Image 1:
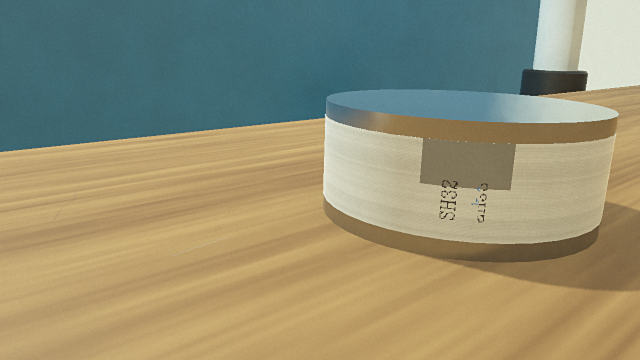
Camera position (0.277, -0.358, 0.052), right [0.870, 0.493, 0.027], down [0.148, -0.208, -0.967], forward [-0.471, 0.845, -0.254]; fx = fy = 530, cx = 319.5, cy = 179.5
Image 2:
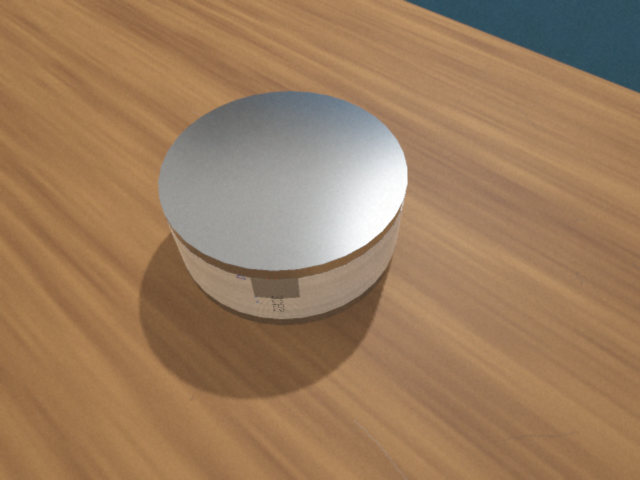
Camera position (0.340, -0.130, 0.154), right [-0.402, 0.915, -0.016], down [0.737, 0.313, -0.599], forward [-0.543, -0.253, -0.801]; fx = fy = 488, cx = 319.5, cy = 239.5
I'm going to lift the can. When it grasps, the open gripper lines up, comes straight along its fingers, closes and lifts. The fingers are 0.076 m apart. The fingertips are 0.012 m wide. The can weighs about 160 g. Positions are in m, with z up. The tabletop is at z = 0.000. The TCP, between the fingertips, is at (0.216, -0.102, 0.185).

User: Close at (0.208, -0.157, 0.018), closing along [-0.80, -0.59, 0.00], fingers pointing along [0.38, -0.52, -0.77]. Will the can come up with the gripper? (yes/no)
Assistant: no
